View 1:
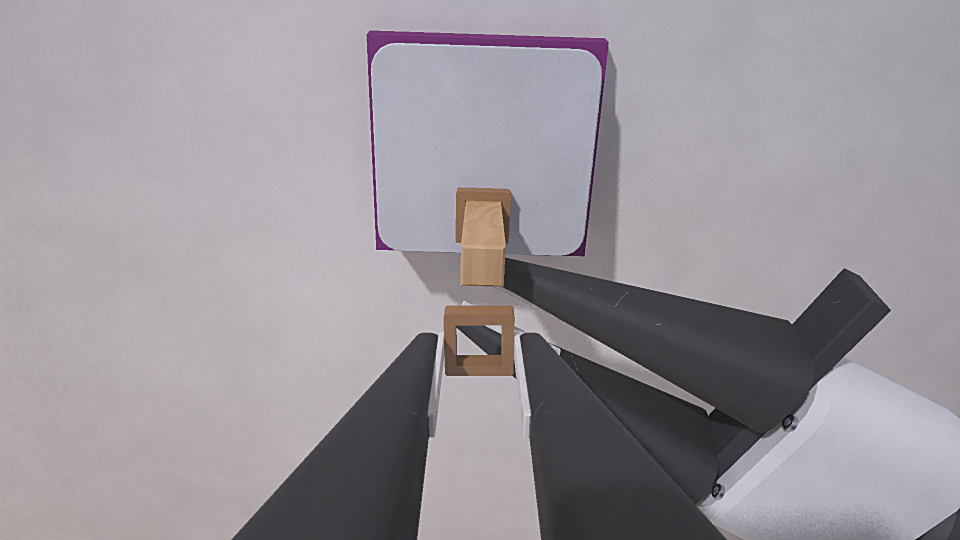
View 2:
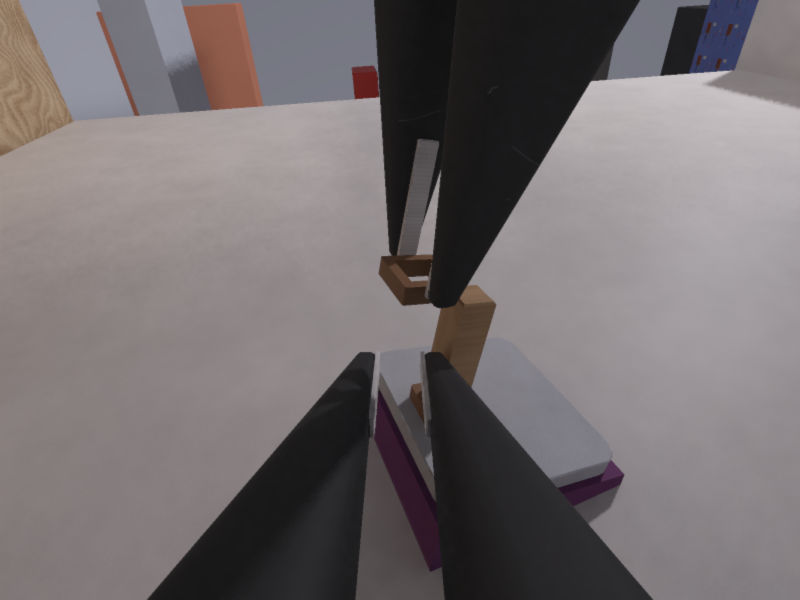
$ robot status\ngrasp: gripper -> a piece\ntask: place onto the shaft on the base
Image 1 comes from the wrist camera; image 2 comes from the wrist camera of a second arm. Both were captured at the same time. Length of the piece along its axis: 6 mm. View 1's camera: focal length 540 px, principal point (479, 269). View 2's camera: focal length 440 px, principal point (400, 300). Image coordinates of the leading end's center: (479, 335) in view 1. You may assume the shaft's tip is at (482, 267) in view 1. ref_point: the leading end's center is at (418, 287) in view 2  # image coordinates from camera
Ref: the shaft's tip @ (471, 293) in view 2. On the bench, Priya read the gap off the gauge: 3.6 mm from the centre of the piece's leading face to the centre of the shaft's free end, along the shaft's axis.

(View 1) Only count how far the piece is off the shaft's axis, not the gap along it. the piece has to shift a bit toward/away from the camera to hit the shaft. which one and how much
toward, 18.9 mm
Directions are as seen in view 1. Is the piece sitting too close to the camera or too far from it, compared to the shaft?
Too far
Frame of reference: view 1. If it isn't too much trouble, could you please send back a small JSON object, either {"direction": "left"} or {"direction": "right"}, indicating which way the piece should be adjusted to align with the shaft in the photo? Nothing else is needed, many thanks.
{"direction": "right"}
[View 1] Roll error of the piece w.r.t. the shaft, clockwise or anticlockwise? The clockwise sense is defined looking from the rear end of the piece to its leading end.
anticlockwise
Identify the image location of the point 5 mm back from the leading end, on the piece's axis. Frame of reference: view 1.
(479, 344)
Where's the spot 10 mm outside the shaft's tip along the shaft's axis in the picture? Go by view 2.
(478, 265)
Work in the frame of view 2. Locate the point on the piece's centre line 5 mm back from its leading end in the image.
(421, 272)
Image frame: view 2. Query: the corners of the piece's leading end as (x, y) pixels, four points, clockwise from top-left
(377, 273), (431, 270), (460, 301), (401, 306)
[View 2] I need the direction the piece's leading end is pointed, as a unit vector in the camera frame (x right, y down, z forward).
[-0.17, 0.85, 0.50]
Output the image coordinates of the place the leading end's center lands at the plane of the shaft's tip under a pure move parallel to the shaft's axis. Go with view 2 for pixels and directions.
(416, 297)
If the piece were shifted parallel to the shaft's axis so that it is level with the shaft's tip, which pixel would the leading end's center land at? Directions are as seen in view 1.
(479, 329)
